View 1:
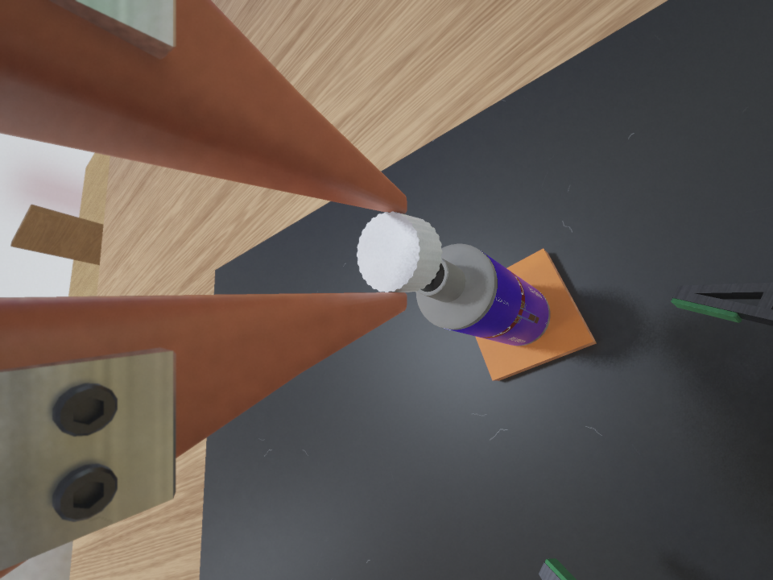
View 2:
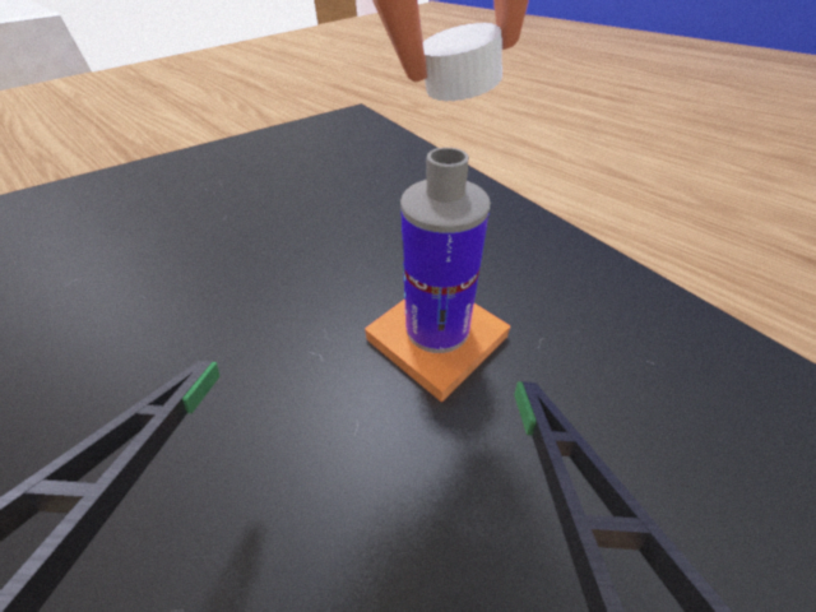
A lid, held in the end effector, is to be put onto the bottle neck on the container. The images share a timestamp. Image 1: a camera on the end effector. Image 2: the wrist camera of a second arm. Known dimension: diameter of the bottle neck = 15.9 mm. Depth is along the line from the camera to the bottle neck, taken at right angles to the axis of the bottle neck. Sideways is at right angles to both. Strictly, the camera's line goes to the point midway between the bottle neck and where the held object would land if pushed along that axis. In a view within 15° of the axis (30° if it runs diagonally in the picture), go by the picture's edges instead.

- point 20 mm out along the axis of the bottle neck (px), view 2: [451, 98]
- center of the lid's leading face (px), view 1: [410, 255]
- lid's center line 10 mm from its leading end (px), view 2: [459, 46]
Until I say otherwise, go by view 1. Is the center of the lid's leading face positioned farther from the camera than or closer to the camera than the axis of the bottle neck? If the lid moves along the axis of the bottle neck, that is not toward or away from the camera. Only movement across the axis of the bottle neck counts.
closer
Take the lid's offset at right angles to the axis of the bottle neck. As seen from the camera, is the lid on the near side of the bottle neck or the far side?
near
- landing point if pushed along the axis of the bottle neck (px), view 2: [456, 167]
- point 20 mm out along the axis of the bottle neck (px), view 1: [398, 261]
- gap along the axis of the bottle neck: 26.9 mm
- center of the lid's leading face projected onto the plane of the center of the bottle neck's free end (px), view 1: [450, 275]
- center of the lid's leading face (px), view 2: [463, 83]
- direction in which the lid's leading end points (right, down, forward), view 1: [0.62, 0.00, 0.78]
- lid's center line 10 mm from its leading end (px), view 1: [390, 252]
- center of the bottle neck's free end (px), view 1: [429, 275]
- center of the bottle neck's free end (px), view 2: [447, 156]
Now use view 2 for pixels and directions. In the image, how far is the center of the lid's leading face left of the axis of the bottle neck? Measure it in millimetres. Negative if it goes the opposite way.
-3.6
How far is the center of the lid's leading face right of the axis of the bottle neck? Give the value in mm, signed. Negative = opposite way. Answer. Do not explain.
3.6
